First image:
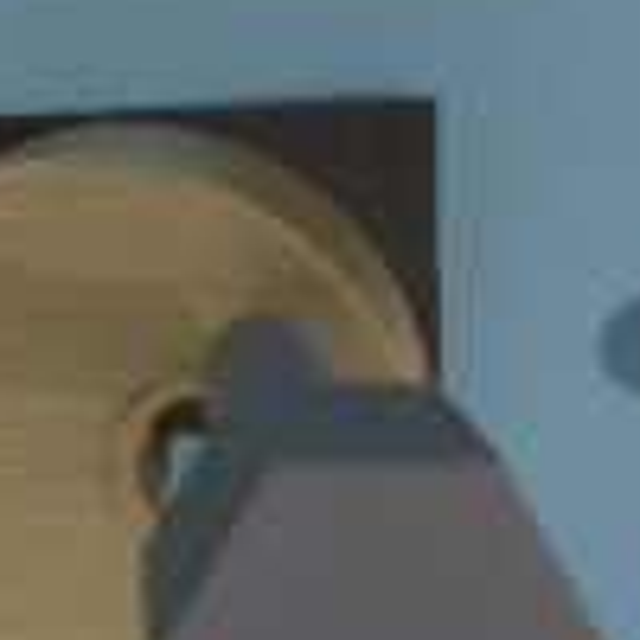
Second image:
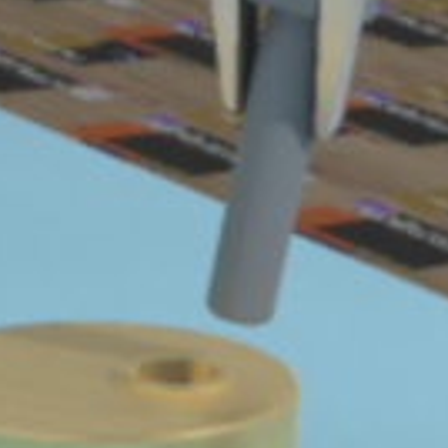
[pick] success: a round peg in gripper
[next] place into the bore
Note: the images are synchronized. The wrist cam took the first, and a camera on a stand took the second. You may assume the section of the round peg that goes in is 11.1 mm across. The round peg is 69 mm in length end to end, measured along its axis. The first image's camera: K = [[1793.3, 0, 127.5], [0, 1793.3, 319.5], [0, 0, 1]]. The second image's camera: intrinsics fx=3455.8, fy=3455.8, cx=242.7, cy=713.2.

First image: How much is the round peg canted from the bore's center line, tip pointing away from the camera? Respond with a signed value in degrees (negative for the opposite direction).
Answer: 6
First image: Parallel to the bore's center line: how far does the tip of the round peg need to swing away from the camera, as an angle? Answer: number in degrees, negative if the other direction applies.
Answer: -6
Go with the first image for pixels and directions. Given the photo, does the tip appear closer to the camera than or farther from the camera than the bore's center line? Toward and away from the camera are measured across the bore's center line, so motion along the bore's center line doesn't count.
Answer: Closer
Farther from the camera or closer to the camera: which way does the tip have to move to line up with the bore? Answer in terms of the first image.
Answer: Farther
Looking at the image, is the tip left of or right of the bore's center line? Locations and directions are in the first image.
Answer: Right
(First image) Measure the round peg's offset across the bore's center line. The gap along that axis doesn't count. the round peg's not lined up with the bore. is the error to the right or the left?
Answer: to the right
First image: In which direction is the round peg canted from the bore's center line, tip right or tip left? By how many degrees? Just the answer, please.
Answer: Left, 8 deg
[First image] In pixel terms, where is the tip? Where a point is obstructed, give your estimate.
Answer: (263, 373)
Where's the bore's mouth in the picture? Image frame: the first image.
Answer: (208, 467)
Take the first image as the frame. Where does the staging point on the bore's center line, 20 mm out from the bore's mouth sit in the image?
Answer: (179, 541)
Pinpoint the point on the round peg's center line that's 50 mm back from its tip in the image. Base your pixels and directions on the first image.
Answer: (332, 542)
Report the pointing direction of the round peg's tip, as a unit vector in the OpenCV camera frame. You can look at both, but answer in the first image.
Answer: [-0.01, -0.17, 0.99]
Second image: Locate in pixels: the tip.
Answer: (238, 315)
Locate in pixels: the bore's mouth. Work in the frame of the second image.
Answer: (175, 371)
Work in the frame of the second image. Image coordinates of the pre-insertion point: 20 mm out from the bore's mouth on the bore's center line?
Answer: (178, 247)
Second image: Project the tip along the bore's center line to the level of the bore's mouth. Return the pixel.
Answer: (236, 359)
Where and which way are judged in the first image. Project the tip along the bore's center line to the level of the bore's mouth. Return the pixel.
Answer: (270, 353)
